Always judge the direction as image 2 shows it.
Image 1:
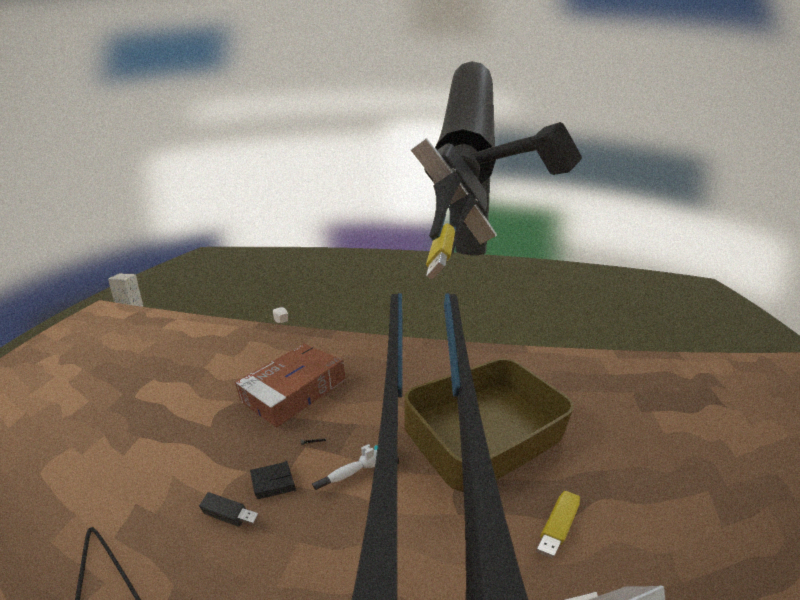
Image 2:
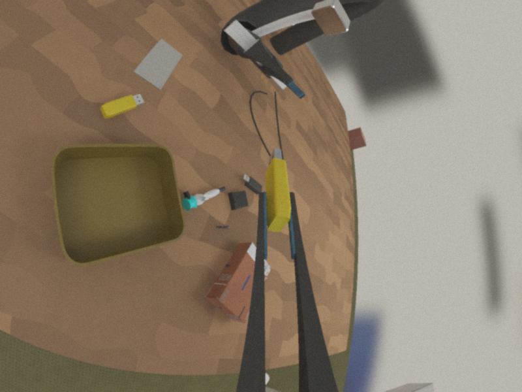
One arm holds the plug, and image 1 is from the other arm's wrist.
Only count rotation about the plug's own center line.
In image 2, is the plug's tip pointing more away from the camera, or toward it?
Away
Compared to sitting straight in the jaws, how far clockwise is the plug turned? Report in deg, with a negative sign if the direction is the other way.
+18
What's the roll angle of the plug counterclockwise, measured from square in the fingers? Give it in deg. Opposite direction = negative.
-18
